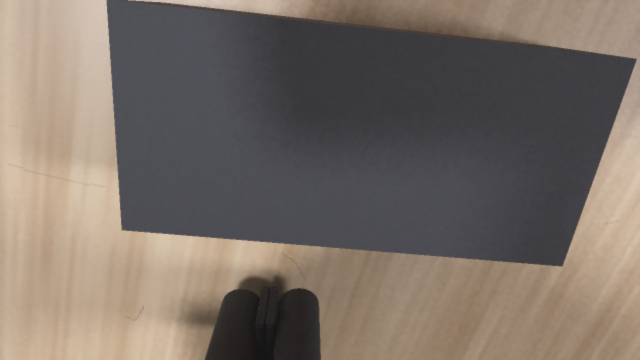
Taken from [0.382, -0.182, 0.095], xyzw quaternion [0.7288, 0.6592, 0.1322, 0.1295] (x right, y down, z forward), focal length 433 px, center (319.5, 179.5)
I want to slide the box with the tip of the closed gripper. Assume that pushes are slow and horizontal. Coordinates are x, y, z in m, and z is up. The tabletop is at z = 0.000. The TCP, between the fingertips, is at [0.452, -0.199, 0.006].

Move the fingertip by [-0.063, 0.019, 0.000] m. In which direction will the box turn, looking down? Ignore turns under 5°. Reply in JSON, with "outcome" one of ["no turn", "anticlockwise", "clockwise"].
{"outcome": "clockwise"}
